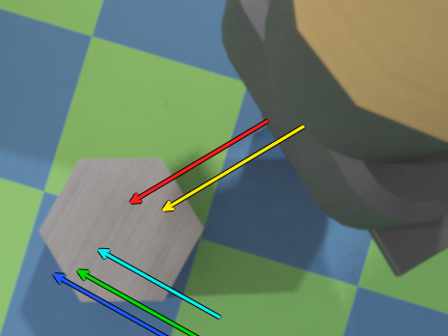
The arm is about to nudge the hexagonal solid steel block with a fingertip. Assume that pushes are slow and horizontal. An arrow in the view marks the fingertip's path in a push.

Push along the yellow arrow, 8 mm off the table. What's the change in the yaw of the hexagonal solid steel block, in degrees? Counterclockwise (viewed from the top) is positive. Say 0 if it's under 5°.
0
